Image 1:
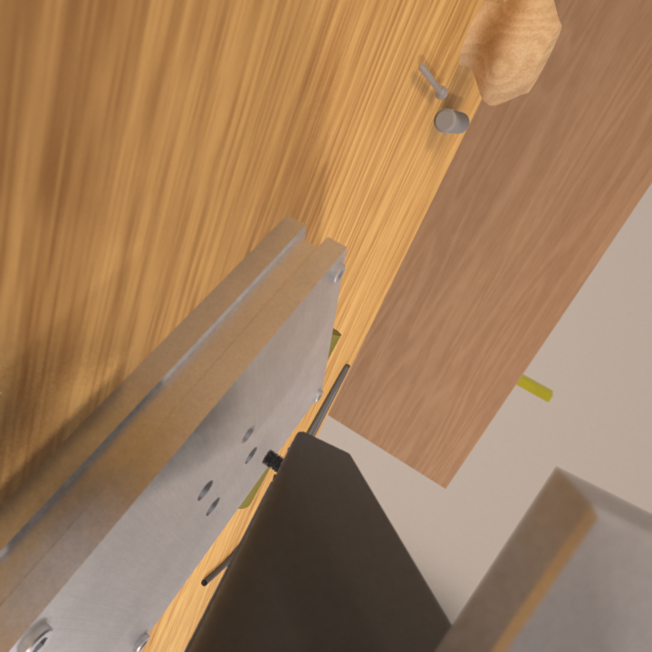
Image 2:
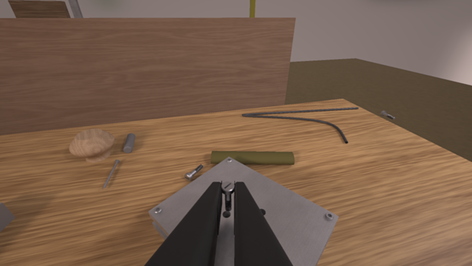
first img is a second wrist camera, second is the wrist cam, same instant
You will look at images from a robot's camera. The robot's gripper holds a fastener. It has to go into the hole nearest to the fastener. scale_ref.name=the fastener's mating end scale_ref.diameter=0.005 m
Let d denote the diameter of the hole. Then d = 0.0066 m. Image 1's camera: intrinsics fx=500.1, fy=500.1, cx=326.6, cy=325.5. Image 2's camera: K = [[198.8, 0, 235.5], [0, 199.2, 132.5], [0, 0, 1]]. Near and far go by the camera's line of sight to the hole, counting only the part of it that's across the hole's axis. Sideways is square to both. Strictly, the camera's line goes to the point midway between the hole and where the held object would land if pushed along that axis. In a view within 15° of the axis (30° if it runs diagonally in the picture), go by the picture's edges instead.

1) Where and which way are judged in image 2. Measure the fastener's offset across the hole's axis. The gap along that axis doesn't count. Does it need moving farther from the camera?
Yes.
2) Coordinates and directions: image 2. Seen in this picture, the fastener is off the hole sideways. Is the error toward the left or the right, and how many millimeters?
Toward the right, 2 mm
